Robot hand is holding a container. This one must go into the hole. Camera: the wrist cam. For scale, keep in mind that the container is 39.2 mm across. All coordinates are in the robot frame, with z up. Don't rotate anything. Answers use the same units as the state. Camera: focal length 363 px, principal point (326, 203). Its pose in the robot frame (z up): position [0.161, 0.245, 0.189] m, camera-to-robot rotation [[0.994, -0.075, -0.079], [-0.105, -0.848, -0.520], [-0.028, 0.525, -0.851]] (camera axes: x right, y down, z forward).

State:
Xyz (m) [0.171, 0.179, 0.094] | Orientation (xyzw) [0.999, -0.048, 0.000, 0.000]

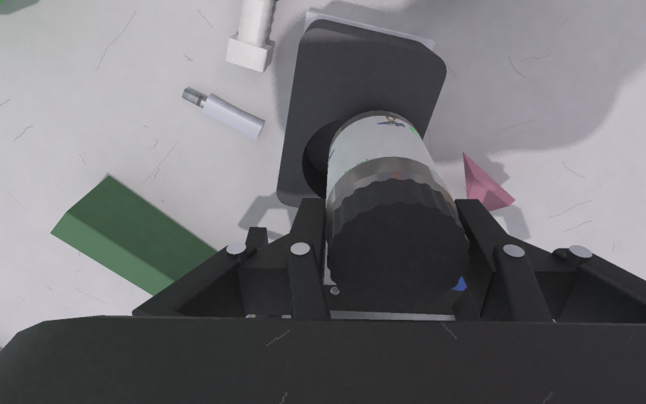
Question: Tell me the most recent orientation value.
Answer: [0.999, -0.048, 0.000, 0.000]
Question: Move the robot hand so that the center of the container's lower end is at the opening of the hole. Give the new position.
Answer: [0.160, 0.174, 0.092]
